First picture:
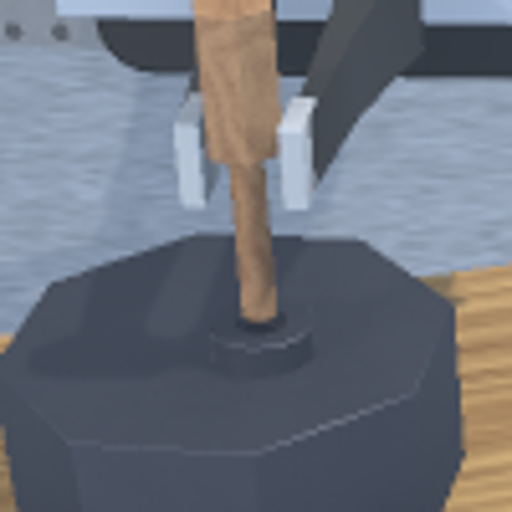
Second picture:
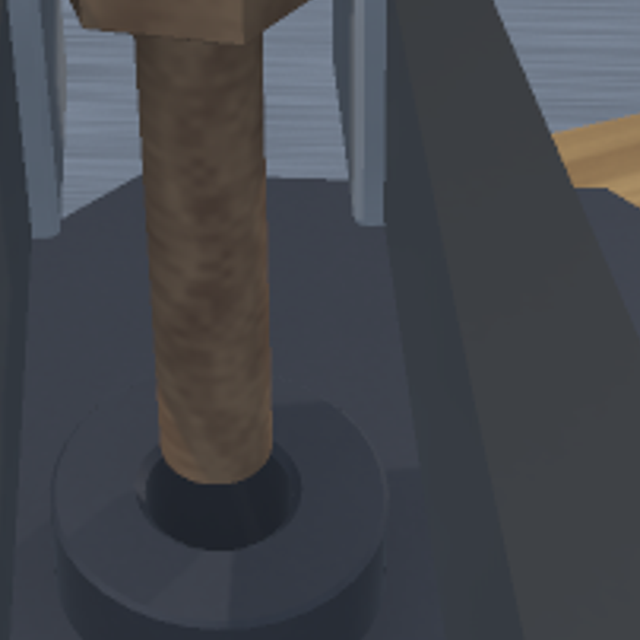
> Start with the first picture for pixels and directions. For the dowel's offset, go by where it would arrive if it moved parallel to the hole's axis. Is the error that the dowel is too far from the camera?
No
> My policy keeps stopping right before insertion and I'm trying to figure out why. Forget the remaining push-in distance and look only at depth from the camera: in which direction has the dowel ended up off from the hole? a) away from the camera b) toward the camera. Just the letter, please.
b
